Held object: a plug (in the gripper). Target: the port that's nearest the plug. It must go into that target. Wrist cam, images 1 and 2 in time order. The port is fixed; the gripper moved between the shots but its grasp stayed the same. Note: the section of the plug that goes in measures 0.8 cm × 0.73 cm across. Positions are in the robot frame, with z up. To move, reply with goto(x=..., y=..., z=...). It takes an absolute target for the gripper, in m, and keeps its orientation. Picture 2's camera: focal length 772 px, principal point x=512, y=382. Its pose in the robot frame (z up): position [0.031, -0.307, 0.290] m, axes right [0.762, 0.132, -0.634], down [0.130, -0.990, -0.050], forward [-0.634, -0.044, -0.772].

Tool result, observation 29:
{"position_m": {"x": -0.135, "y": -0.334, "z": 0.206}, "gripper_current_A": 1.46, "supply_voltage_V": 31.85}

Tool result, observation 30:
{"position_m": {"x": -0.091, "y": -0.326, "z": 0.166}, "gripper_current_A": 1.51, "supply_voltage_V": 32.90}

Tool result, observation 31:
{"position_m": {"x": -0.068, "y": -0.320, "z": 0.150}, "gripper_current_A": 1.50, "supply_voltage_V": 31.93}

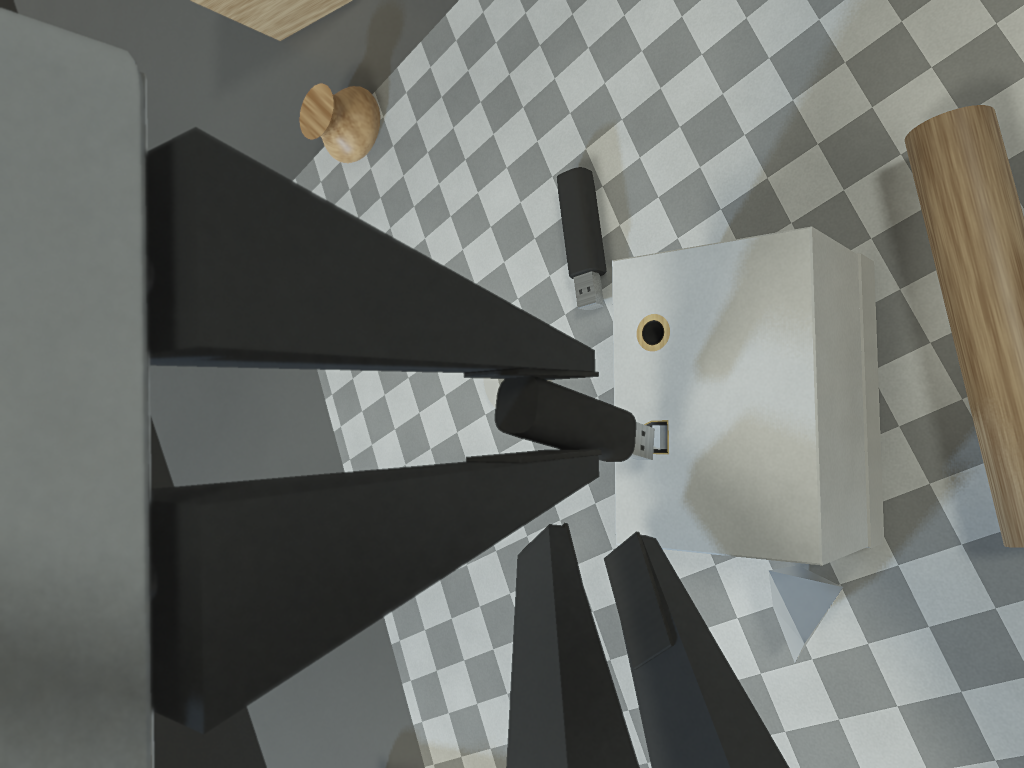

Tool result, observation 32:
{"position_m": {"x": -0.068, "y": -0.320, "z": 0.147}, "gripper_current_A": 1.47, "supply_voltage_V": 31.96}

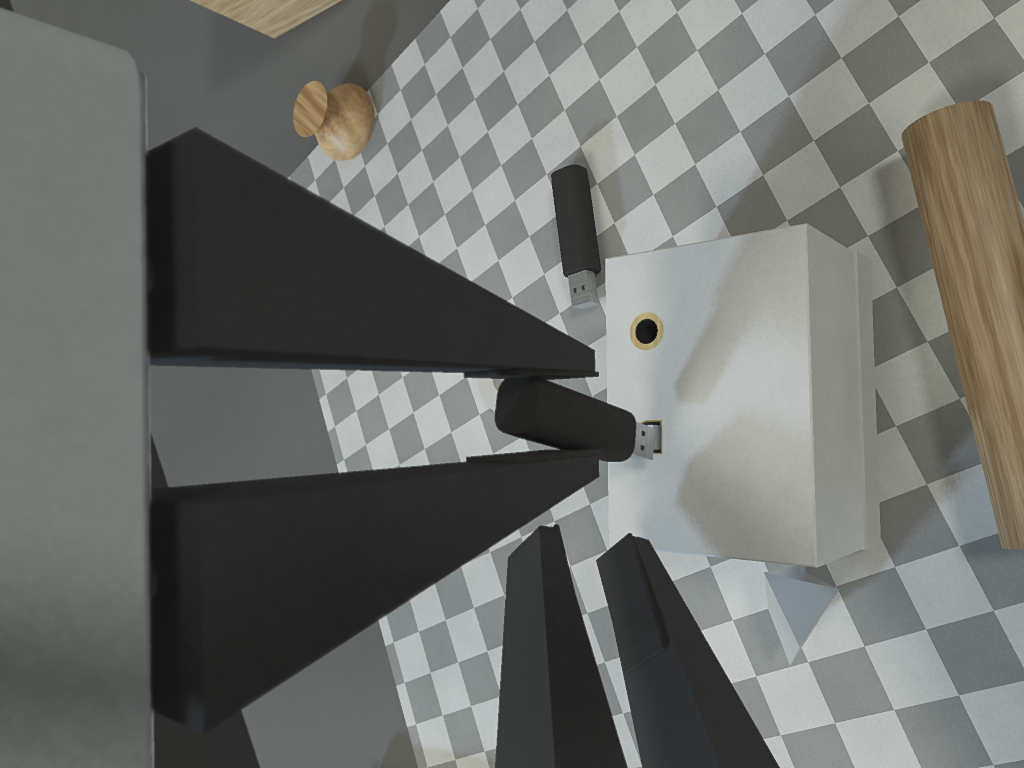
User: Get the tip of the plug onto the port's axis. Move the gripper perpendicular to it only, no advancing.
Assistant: goto(x=-0.071, y=-0.319, z=0.147)
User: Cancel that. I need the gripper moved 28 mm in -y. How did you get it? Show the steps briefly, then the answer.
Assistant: Now at {"x": -0.068, "y": -0.320, "z": 0.147}
Move by {"x": 0.000, "y": -0.028, "z": 0.000}
x: -0.068 + 0.000 = -0.068
y: -0.320 - 0.028 = -0.348
z: 0.147 + 0.000 = 0.147
Answer: goto(x=-0.068, y=-0.348, z=0.147)
